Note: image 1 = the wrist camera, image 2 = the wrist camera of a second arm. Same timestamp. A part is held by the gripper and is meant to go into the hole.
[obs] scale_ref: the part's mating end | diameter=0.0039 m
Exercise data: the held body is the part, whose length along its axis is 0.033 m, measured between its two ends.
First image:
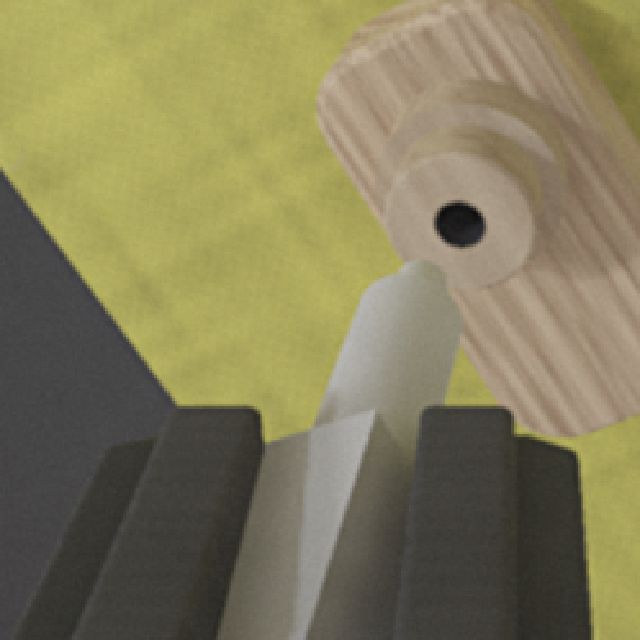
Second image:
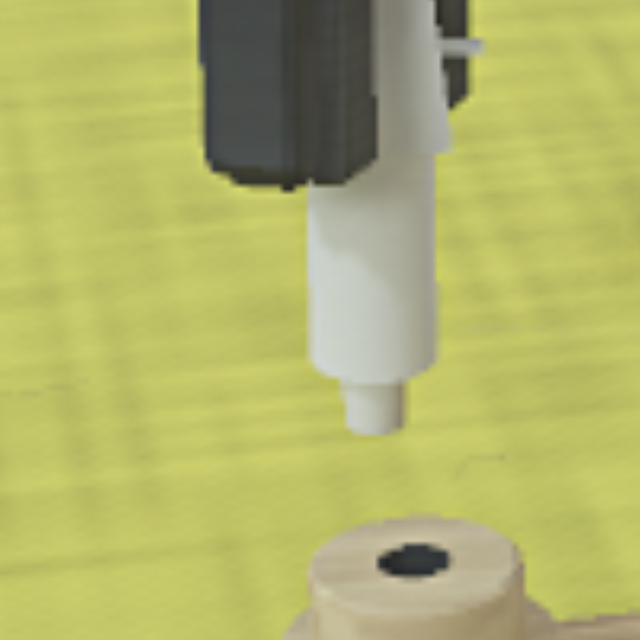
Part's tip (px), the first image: (423, 279)
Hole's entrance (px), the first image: (459, 224)
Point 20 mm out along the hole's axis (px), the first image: (416, 382)
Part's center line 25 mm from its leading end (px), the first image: (334, 562)
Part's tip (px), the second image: (376, 421)
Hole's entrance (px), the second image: (414, 561)
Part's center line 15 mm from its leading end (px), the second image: (370, 201)
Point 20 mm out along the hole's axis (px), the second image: (395, 268)
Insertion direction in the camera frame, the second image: [0.09, 0.94, 0.33]
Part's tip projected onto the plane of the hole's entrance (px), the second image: (386, 567)
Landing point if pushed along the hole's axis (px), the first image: (444, 209)
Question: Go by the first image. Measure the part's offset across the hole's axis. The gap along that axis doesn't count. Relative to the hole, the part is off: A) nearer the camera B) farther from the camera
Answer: A
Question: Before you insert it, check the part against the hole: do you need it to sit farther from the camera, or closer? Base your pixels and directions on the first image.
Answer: Farther
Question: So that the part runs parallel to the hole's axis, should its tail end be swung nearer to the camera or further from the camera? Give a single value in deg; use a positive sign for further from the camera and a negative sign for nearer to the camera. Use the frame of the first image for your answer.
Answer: -3.1
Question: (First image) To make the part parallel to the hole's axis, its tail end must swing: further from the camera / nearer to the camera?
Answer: Nearer
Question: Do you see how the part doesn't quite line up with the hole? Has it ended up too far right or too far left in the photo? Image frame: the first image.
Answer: It's ended up too far left.
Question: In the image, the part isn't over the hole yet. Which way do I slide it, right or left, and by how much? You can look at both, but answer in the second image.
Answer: Right, 1.8 mm
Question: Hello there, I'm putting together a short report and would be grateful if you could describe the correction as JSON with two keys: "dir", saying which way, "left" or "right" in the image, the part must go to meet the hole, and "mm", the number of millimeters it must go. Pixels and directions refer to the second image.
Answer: {"dir": "right", "mm": 1.8}
